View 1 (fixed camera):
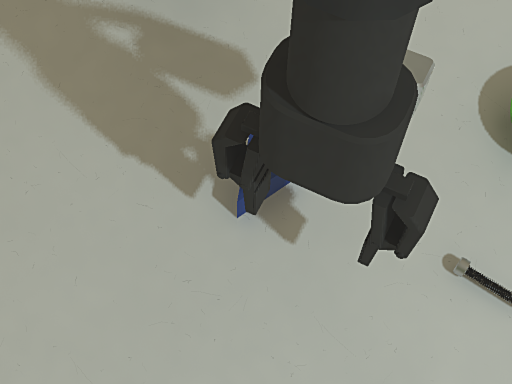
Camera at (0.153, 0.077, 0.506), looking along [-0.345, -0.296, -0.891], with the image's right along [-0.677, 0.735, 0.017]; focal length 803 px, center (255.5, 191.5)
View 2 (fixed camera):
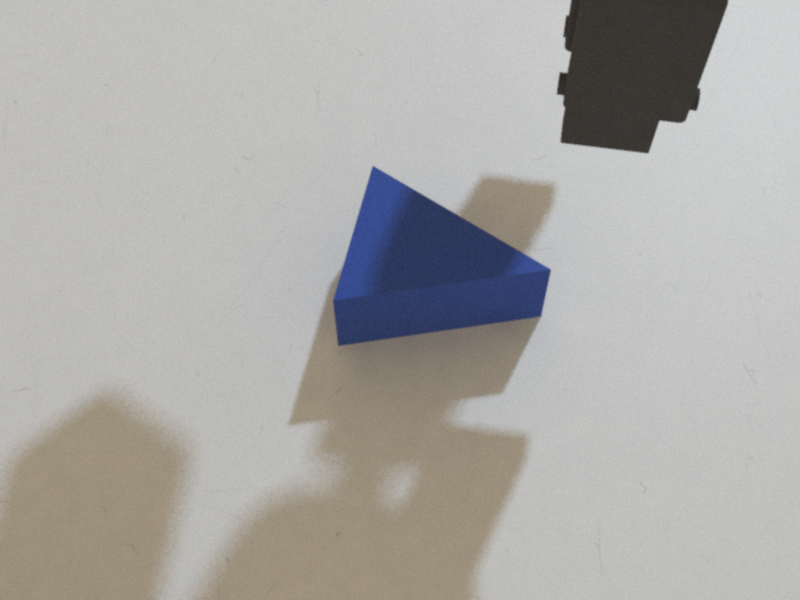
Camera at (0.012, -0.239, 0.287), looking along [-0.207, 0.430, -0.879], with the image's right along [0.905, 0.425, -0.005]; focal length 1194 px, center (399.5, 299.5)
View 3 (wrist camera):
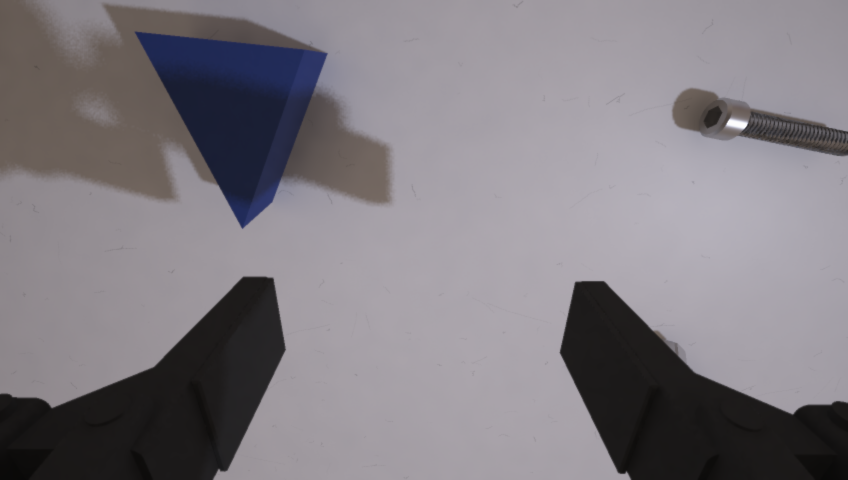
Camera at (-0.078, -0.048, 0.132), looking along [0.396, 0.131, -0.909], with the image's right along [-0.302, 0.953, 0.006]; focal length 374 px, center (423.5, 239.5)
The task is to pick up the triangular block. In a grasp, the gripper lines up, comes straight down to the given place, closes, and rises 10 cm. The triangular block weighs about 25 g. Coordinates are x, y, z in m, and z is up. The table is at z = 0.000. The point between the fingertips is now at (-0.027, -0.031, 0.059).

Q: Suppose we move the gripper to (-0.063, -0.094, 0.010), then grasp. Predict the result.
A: It's held firmly, and lifts cleanly.
